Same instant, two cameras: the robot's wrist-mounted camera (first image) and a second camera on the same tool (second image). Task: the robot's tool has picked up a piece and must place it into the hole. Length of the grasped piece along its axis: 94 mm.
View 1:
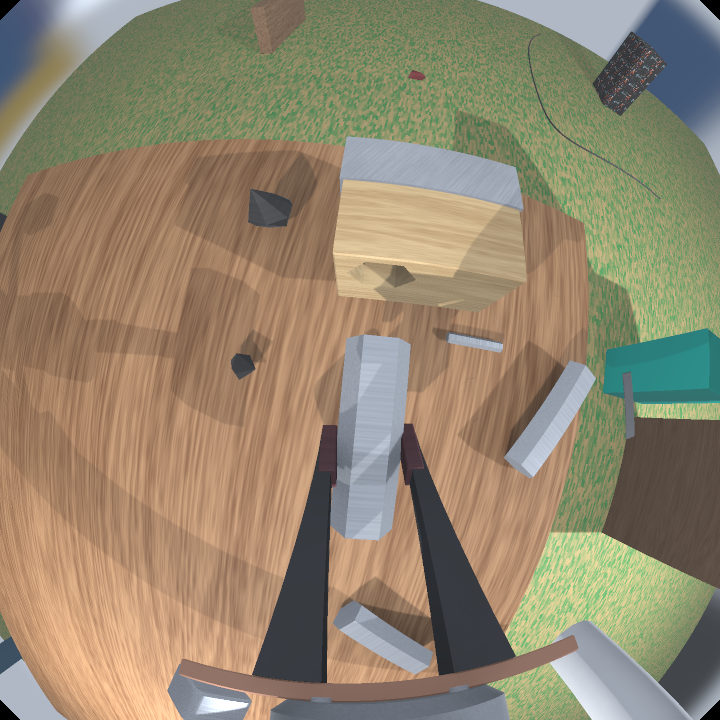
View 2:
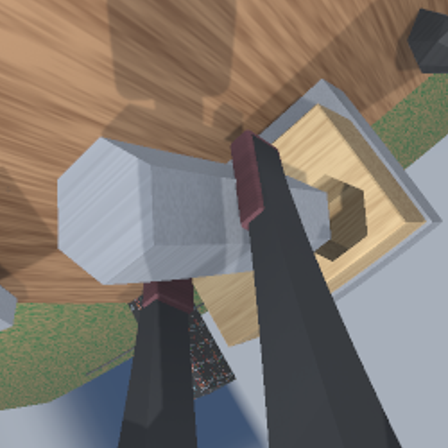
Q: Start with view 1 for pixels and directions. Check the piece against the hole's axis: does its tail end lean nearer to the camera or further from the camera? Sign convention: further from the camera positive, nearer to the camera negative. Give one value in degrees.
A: 0.0
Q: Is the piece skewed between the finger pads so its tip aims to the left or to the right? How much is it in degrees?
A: Right, 5.8°
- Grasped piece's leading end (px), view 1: (378, 341)
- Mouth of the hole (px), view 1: (381, 275)
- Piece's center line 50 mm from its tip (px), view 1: (369, 444)
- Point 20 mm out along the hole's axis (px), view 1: (378, 313)
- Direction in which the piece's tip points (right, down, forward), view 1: [0.09, -0.99, 0.10]
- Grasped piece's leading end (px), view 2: (292, 220)
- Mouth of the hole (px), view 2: (329, 217)
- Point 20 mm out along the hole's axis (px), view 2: (309, 217)
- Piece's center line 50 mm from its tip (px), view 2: (215, 217)
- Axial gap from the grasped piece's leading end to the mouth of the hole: 34 mm
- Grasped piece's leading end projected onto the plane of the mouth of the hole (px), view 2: (327, 220)
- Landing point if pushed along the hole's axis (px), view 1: (384, 275)
